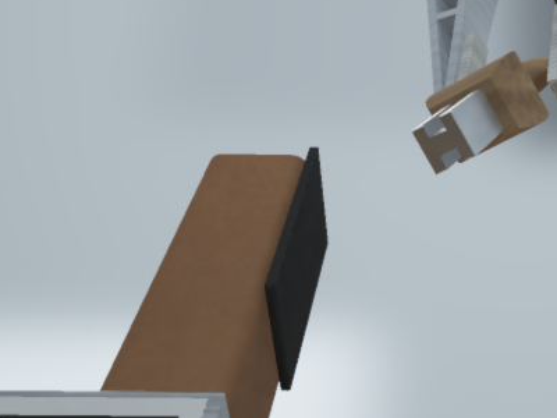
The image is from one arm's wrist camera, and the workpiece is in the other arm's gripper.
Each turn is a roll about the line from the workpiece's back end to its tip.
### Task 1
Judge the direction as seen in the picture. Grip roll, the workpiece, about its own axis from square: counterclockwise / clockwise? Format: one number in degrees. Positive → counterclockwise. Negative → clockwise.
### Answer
11
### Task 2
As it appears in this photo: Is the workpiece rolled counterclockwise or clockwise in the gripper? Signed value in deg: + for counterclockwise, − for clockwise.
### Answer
11
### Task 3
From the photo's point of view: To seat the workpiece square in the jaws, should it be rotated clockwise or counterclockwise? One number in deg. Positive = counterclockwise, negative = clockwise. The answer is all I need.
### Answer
-11
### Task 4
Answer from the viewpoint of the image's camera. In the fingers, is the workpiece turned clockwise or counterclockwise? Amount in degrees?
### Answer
counterclockwise, 11°
